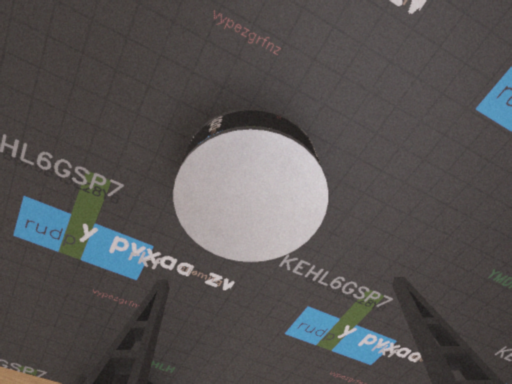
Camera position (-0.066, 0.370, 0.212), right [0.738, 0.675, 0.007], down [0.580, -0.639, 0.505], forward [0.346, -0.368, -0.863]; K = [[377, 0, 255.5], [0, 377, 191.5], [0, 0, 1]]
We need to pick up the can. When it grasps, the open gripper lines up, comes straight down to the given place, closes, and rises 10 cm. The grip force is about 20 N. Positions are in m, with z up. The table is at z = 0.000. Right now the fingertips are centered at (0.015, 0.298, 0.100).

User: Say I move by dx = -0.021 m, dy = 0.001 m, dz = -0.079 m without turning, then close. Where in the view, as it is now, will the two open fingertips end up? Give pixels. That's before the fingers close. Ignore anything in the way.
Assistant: (166, 164) and (326, 162)

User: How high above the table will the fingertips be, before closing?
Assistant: 0.020 m

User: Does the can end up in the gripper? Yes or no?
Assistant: Yes
